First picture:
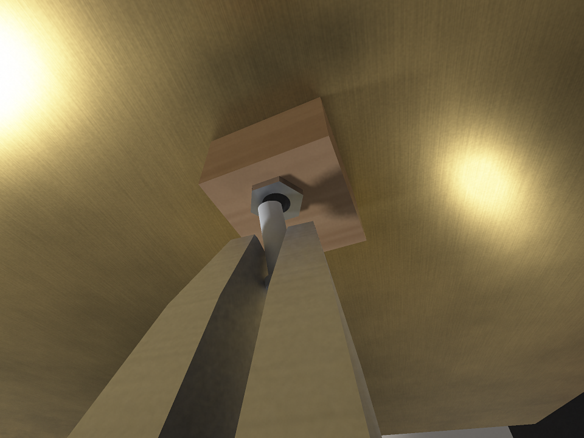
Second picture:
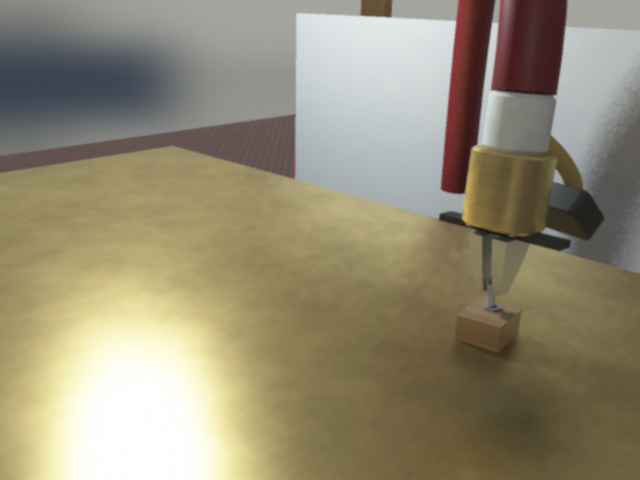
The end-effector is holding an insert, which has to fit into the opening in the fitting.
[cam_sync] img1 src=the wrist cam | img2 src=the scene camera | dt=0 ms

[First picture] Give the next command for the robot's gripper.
Tilt the insert's rear end 10° left and 13° to the near side, pivoting on its leading end. Shift the insert 1.7 mm right. Then push it straight in.
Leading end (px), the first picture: (269, 207)
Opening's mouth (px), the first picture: (276, 203)
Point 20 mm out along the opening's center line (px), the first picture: (275, 266)
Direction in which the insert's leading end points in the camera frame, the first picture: [-0.19, -0.84, 0.51]
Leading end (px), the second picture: (490, 303)
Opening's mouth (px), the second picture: (492, 305)
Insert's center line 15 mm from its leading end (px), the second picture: (491, 288)
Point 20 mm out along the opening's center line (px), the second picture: (494, 281)
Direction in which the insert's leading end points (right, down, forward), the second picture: [0.10, 0.82, 0.56]
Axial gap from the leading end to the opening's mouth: 1.0 mm
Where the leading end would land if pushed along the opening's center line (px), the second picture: (490, 305)
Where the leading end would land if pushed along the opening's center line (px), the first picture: (269, 204)
